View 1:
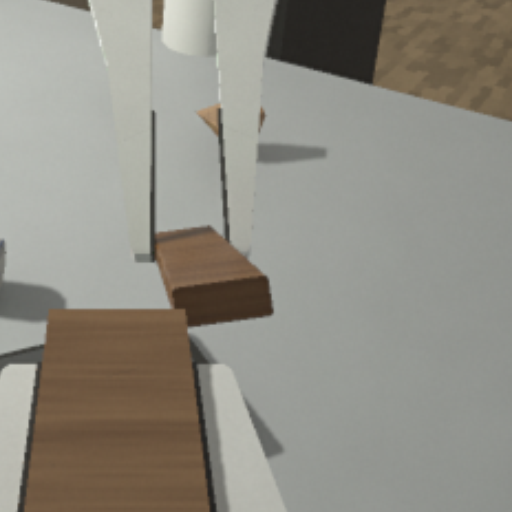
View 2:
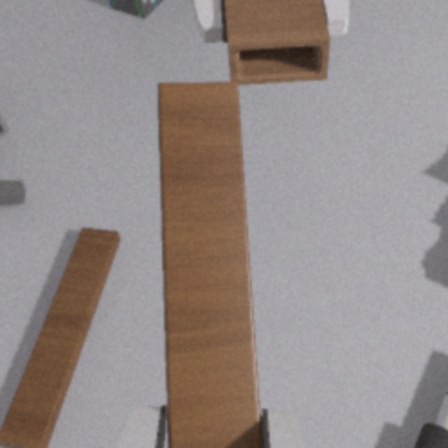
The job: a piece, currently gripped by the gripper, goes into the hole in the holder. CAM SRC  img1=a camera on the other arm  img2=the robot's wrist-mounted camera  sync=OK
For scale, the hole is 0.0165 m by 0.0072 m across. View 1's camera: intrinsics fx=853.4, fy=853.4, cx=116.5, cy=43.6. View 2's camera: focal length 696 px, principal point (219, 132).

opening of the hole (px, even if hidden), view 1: (116, 340)
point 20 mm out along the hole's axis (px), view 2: (289, 133)
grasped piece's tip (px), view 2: (197, 88)
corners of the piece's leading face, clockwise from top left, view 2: (157, 82), (238, 81), (234, 93), (156, 94)
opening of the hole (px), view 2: (279, 63)
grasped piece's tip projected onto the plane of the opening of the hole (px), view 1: (228, 332)

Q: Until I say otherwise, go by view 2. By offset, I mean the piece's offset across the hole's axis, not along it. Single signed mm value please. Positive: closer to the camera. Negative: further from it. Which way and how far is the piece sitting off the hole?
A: 2.2
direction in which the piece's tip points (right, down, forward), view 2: [-0.05, -0.95, 0.29]
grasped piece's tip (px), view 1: (222, 302)
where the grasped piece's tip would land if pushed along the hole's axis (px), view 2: (196, 62)
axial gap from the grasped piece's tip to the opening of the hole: 7.6 mm

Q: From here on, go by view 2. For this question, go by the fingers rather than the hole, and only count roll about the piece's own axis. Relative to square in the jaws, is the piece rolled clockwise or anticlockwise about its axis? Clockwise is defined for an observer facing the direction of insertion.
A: clockwise
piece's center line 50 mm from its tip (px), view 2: (209, 350)

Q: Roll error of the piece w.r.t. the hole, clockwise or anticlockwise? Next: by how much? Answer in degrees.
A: clockwise, 7.8 degrees

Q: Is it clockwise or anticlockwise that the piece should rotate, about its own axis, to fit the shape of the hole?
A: anticlockwise

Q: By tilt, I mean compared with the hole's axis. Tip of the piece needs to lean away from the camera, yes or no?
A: Yes

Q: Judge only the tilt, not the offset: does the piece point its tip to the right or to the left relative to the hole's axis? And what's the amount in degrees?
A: right, 1.1 degrees

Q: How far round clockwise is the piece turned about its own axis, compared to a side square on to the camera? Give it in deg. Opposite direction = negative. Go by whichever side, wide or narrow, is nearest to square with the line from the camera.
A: 5.6
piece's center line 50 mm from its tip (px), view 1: (195, 260)

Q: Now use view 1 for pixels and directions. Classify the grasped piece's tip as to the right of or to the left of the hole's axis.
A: right

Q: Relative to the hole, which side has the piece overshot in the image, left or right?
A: Right
